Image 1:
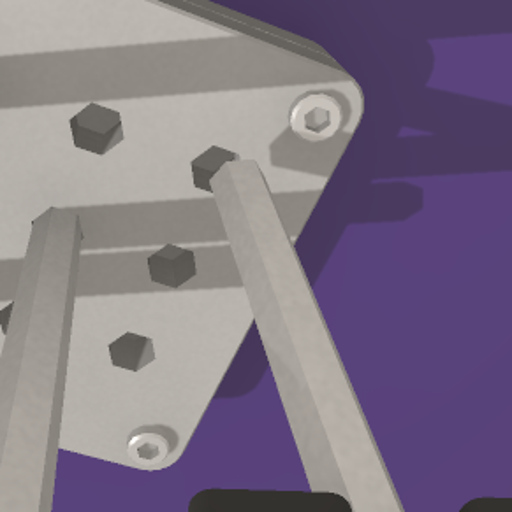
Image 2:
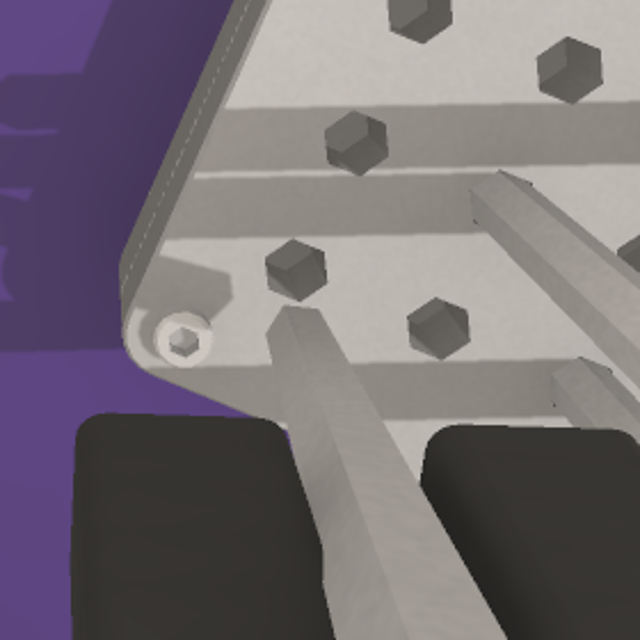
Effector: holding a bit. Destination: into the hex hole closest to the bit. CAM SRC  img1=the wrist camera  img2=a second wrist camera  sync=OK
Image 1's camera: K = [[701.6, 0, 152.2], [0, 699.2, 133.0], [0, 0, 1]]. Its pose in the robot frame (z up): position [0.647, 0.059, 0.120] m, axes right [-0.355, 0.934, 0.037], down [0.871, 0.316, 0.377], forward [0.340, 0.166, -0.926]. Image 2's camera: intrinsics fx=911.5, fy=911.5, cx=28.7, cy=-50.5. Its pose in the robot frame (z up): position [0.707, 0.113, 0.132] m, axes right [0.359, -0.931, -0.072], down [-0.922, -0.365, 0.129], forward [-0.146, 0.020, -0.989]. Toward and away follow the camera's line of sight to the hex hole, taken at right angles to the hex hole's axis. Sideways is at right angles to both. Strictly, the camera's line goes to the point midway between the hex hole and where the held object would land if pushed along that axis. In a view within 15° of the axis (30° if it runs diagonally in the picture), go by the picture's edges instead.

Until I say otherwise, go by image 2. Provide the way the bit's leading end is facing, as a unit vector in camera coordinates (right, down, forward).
[0.20, 0.20, 0.96]
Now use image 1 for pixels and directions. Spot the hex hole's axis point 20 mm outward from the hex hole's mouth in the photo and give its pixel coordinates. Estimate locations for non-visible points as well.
[244, 268]
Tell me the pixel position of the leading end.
[235, 176]
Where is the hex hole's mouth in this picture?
[216, 170]
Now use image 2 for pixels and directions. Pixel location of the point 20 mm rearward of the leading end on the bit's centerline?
[325, 400]
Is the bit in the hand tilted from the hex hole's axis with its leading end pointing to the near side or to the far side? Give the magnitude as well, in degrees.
20 deg to the far side
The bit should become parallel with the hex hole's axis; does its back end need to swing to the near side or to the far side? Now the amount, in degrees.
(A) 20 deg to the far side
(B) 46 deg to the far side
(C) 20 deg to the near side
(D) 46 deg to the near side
A
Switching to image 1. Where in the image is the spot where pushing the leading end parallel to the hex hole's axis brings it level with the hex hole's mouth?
[226, 149]
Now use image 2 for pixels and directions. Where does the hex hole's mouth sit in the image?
[296, 270]
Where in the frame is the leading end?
[300, 336]
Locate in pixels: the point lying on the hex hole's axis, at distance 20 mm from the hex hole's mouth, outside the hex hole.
[355, 401]
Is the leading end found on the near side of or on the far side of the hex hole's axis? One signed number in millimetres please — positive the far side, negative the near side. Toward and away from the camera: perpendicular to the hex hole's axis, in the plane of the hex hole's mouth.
2.0
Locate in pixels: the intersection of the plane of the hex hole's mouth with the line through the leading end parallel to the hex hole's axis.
[283, 296]
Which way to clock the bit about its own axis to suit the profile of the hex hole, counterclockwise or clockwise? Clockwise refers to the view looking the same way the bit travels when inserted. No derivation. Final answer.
clockwise
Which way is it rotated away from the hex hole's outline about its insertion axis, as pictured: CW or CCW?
CCW
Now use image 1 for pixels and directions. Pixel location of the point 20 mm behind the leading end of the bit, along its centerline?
[299, 344]
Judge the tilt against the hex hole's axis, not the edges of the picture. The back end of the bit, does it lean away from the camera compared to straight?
Yes
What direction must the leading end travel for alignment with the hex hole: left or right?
left
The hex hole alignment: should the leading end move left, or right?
left
